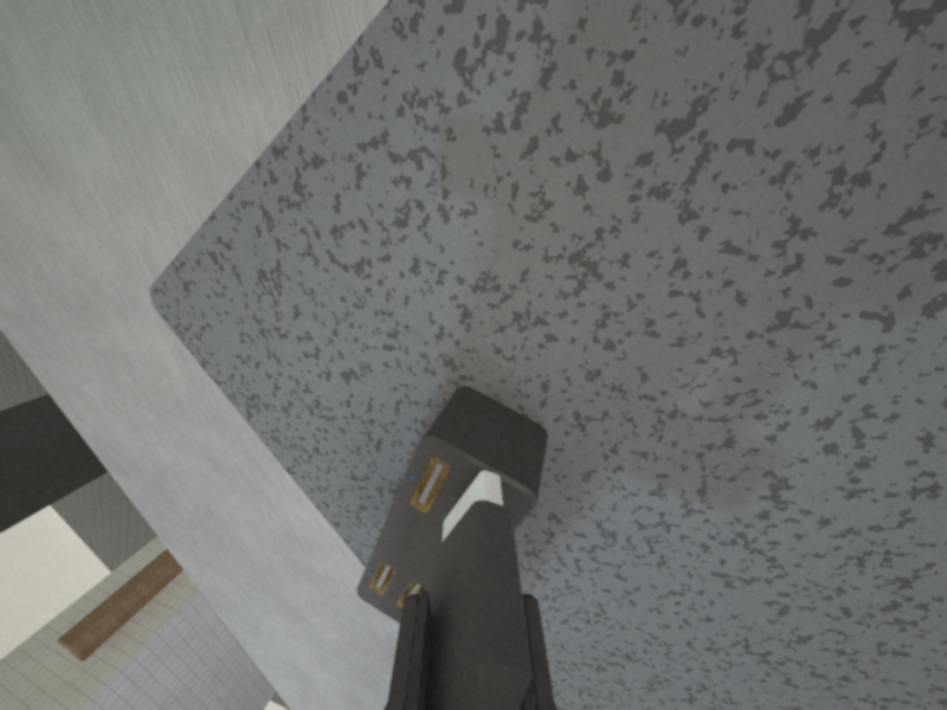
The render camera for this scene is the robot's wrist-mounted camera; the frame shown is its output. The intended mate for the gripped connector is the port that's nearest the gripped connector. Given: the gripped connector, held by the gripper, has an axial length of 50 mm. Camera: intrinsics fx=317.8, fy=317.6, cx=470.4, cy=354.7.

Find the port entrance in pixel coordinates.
(429, 486)

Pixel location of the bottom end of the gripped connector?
(470, 500)

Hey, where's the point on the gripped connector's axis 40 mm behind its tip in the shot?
(470, 667)

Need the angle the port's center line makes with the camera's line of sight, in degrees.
54°

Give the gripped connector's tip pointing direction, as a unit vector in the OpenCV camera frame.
[0.00, -0.49, 0.87]

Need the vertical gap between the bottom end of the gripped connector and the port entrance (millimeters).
3.2 mm

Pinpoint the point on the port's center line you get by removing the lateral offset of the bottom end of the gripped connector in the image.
(425, 493)

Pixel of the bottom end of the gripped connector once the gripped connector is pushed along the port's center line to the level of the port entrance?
(473, 492)

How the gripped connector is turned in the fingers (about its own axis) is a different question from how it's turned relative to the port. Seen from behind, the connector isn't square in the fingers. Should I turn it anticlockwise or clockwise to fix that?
anticlockwise

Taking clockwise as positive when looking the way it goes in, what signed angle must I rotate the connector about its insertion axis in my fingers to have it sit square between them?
-27°

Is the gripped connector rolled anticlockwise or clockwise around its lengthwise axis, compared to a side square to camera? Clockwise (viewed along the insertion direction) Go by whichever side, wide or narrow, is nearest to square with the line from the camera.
clockwise

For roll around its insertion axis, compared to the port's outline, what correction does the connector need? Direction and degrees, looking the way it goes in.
Counterclockwise 5°

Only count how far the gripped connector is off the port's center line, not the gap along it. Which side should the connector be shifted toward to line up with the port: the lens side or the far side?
the far side

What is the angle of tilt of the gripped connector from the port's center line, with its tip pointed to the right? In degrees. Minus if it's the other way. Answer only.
-18

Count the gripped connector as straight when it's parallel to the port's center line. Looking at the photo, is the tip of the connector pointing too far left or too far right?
It's pointing too far left.
